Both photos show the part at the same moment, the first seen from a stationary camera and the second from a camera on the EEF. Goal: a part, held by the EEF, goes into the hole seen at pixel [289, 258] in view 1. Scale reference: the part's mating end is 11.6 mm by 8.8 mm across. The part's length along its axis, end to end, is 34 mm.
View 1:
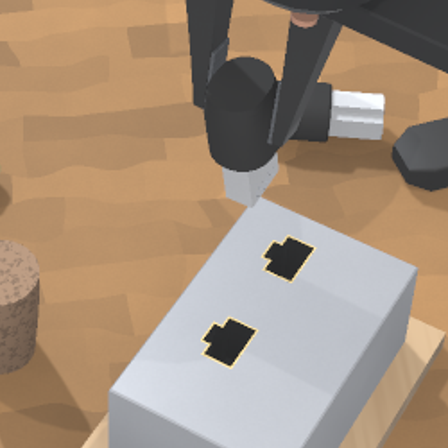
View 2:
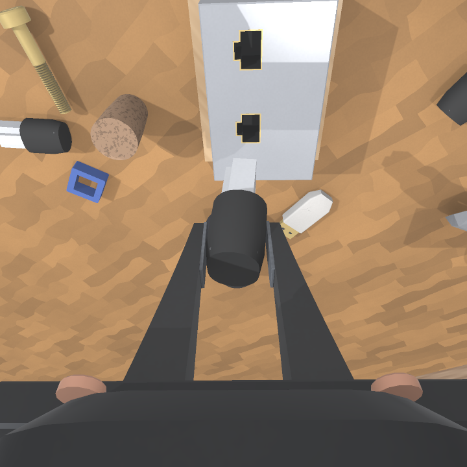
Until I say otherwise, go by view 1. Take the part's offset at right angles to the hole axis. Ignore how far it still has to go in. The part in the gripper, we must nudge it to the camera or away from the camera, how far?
Away from the camera, 17.9 mm.

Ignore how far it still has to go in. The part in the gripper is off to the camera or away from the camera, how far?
To the camera, 17.9 mm.

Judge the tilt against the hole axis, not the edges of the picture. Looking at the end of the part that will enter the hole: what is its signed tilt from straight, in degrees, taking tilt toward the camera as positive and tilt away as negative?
-5.4°

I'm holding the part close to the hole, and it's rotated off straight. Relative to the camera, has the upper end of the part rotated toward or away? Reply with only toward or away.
toward

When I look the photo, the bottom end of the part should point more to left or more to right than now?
left

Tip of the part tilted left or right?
Right
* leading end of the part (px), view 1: (252, 184)
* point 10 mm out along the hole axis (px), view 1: (292, 231)
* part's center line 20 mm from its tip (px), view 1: (245, 126)
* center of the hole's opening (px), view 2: (250, 50)
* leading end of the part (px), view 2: (244, 173)
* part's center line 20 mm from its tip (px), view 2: (238, 225)
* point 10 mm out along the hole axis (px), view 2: (250, 60)
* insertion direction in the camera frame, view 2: [0.04, -0.70, 0.72]
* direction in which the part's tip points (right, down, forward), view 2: [0.10, -0.79, 0.61]
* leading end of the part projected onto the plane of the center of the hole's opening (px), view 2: (246, 107)
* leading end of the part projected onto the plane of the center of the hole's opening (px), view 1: (242, 313)

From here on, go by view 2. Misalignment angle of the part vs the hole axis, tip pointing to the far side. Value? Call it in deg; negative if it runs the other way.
-7.9

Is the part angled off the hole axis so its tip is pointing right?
yes

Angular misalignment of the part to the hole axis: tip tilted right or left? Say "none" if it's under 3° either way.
right
